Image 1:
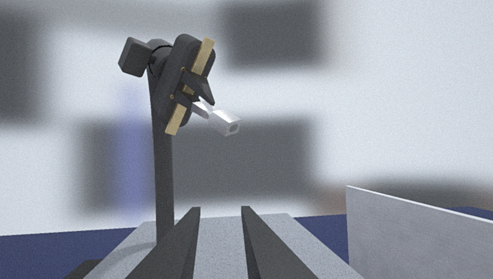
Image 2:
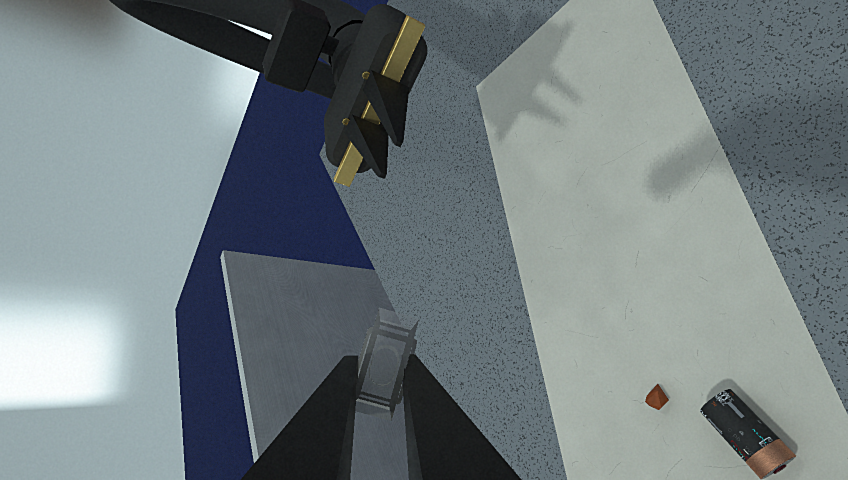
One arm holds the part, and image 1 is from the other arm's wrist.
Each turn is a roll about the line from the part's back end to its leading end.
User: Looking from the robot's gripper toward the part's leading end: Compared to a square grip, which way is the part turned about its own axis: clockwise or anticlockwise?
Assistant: clockwise

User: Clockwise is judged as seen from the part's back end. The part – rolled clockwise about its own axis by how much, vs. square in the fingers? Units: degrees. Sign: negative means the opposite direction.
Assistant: 16

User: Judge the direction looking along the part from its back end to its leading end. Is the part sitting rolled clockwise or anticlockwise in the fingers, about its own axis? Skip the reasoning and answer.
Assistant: clockwise

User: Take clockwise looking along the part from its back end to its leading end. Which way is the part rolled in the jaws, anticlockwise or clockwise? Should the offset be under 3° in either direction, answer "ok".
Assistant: clockwise
